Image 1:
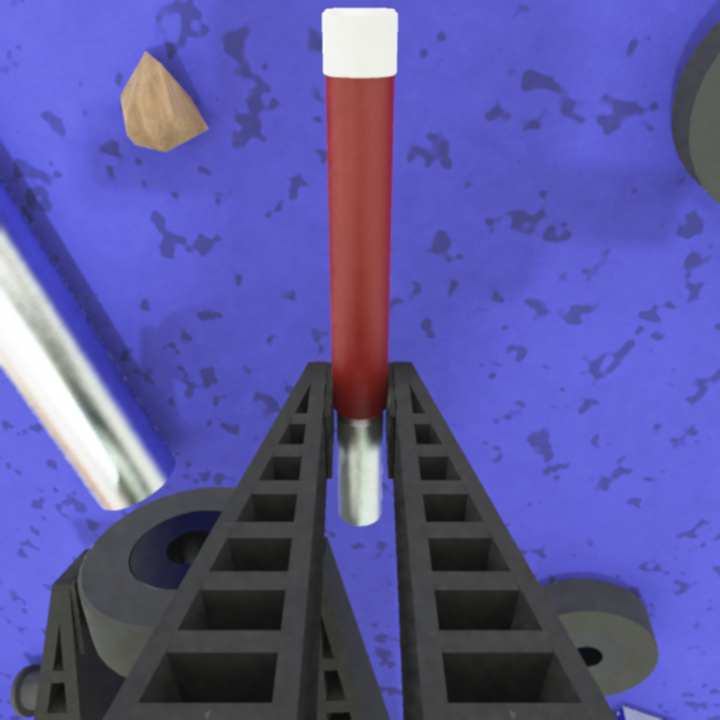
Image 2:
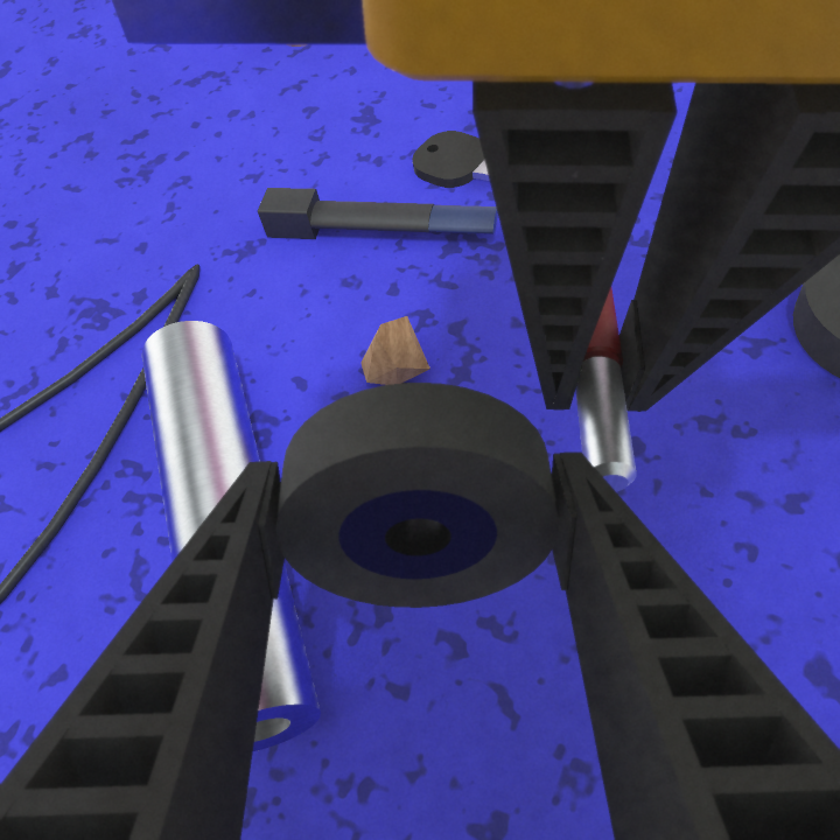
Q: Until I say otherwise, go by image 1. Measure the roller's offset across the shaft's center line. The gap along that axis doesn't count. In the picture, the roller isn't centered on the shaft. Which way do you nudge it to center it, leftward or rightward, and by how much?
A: Rightward, 34 mm
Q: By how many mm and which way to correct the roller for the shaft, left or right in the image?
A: 34 mm right
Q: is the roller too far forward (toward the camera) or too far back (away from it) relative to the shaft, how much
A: too far forward, 1 mm
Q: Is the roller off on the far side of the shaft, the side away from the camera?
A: No
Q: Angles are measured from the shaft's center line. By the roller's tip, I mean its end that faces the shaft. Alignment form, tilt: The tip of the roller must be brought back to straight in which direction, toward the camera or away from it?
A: The tip must be brought back 5.7° toward the camera.
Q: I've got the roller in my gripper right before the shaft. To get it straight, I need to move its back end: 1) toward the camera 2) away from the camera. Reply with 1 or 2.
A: 2
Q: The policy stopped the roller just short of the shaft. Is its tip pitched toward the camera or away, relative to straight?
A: Its tip is pitched away from the camera.
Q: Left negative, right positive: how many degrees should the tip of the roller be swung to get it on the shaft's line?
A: 2.9°
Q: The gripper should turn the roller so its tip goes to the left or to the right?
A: So the tip goes to the right.
